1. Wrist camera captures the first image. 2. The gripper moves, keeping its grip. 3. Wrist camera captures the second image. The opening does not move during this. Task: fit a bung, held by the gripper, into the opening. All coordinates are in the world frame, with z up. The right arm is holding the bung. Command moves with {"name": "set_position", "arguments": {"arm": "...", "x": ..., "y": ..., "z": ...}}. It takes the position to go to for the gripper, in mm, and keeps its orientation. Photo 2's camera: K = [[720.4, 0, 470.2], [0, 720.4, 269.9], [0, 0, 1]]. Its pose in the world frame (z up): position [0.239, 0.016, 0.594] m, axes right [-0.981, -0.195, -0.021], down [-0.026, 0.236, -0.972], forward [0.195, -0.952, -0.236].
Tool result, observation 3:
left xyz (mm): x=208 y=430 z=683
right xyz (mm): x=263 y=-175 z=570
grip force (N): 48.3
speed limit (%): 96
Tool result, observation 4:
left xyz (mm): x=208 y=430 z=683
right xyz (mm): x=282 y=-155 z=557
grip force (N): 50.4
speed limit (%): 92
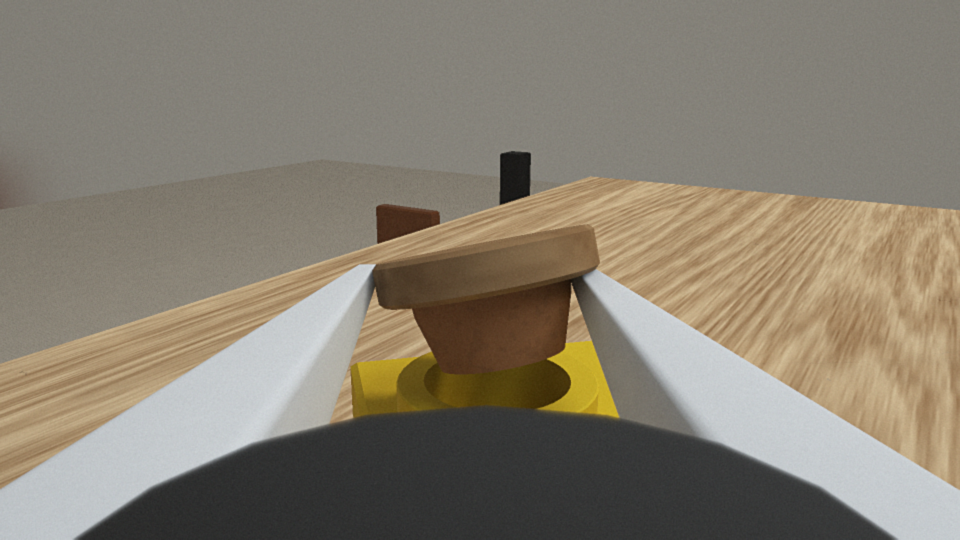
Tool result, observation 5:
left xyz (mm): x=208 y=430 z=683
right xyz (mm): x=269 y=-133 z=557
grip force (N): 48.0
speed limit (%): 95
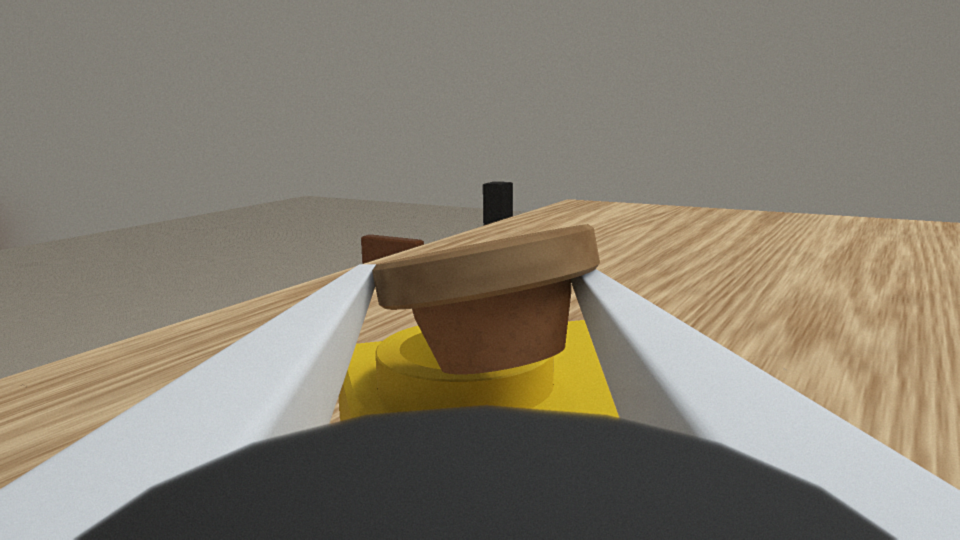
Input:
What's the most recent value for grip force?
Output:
48.0 N
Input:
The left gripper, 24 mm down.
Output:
{"name": "set_position", "arguments": {"arm": "left", "x": 208, "y": 430, "z": 659}}
